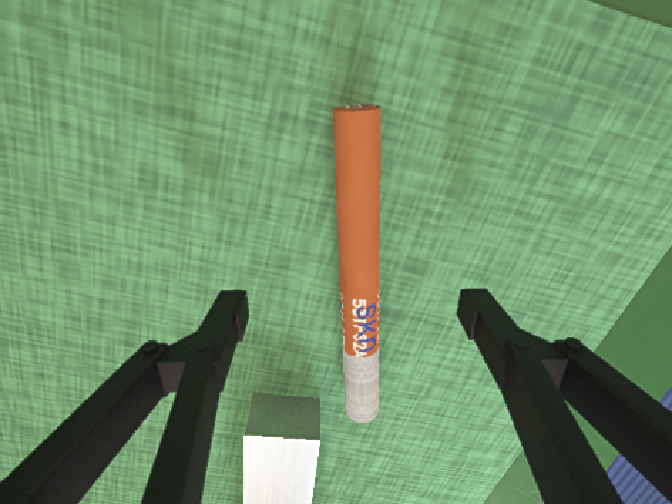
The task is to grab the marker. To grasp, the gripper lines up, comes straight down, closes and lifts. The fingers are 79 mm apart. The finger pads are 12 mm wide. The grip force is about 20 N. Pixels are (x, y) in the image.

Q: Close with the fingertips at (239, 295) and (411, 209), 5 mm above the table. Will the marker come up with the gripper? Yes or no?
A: Yes
